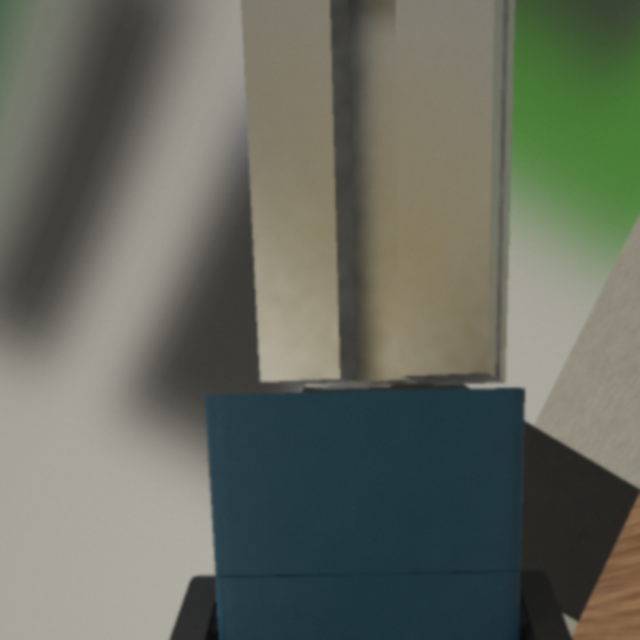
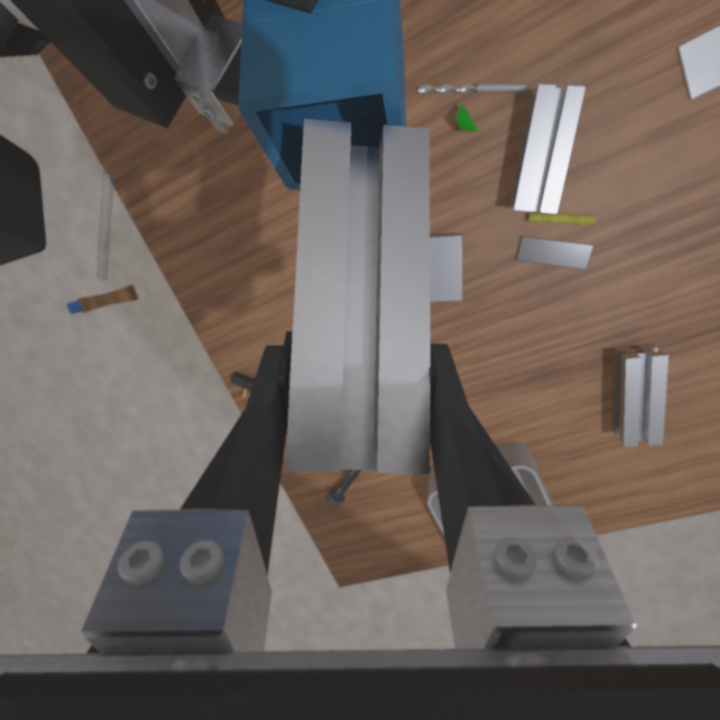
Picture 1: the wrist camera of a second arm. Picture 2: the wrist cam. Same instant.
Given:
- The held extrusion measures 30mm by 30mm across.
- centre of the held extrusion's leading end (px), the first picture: (394, 382)
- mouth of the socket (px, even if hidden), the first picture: (364, 401)
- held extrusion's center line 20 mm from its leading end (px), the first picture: (392, 233)
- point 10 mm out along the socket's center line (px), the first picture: (362, 325)
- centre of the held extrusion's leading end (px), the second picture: (362, 162)
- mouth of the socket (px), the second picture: (332, 144)
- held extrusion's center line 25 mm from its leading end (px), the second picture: (359, 248)
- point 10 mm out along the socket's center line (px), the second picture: (332, 179)
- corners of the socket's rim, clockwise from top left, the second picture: (255, 111), (382, 93), (395, 172), (295, 183)
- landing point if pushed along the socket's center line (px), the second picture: (362, 152)
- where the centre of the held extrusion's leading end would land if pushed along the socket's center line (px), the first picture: (394, 403)

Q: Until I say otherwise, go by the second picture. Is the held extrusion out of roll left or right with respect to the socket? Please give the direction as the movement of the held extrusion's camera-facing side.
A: right

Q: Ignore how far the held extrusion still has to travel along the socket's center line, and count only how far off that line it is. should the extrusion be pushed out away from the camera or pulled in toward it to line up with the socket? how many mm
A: pulled in toward the camera, 2.9 mm

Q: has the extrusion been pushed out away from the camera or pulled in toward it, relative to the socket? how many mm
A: pushed out away from the camera, 2.9 mm

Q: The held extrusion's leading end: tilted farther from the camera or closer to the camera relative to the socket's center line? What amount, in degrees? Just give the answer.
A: 0°

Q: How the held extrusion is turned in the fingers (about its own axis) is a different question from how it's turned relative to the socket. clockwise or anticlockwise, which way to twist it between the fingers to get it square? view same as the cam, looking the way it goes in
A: anticlockwise

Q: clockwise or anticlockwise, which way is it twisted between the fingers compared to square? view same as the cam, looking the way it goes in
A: clockwise

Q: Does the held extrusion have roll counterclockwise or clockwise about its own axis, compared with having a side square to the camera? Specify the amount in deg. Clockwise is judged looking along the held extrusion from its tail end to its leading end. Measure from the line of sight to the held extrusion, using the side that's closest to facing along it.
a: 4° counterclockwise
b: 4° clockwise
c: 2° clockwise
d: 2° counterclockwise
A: b

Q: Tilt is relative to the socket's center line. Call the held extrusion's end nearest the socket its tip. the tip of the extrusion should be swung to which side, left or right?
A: left

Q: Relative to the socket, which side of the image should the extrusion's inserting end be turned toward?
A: Left
